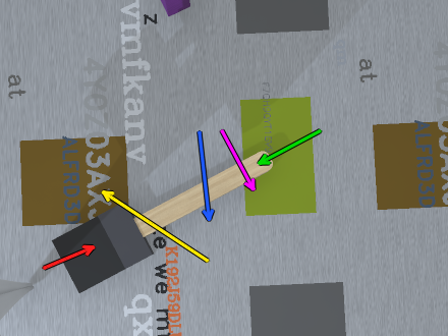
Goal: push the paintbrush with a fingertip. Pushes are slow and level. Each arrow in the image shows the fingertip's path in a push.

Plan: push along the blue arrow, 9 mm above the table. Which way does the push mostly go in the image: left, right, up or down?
down

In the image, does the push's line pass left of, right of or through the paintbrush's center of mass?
Right of it

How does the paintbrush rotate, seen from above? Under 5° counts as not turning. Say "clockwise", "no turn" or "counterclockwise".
clockwise
